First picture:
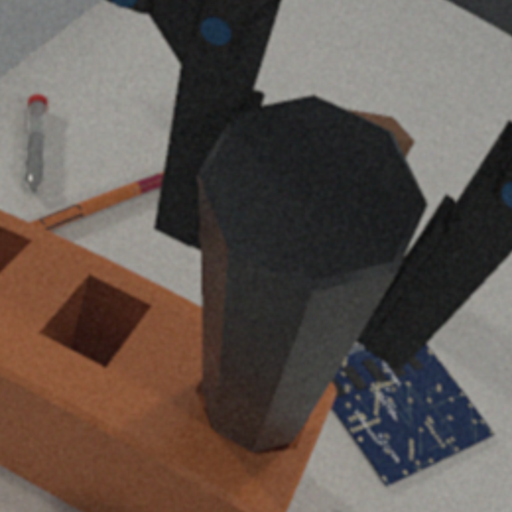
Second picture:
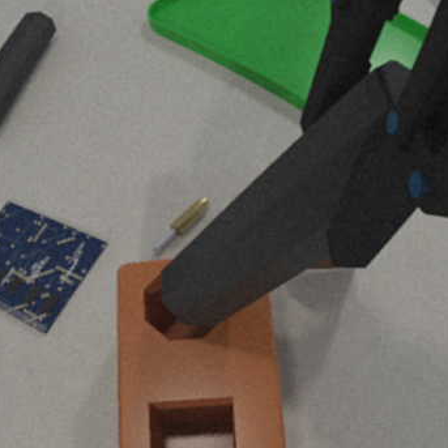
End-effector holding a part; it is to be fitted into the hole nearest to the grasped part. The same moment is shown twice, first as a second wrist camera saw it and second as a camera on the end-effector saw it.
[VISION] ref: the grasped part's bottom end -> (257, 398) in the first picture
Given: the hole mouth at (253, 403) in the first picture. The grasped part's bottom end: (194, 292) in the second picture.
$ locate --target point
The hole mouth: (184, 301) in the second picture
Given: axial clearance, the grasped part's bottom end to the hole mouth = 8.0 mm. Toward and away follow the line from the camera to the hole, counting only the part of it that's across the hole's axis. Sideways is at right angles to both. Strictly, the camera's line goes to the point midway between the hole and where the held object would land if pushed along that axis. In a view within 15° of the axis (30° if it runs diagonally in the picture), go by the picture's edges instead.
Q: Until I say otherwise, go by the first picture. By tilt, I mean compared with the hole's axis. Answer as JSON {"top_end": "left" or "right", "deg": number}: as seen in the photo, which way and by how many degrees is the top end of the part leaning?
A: {"top_end": "left", "deg": 4}

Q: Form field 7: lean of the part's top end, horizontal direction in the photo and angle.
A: Left, 4°

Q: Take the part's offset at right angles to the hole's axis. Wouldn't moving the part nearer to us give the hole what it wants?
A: No

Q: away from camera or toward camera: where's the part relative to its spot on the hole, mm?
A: toward camera, 5 mm

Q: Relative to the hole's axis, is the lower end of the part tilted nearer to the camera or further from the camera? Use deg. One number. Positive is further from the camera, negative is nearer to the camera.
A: 30

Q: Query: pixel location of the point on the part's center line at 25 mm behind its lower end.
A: (263, 375)

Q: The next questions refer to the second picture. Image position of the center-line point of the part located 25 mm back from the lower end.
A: (223, 269)

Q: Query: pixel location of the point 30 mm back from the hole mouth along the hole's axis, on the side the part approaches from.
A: (178, 268)

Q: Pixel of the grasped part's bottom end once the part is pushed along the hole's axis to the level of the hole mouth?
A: (195, 300)

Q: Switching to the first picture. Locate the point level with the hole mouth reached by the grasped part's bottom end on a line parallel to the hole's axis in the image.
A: (248, 413)

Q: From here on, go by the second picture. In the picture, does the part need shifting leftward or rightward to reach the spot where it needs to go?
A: It needs shifting leftward.

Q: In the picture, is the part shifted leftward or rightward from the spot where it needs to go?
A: It's shifted rightward.
